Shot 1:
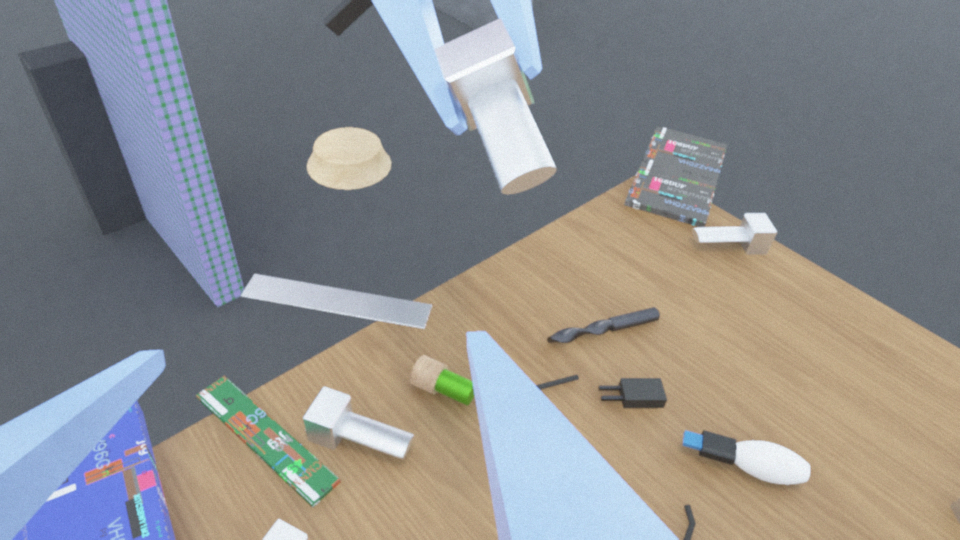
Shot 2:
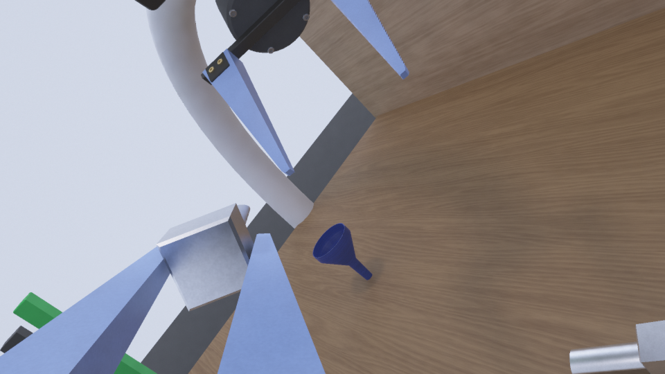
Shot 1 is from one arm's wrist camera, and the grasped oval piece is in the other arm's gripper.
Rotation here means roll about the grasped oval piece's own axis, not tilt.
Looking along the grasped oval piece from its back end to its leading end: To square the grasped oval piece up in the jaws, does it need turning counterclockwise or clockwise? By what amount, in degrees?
clockwise, 18°
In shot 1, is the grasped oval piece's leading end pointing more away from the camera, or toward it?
toward
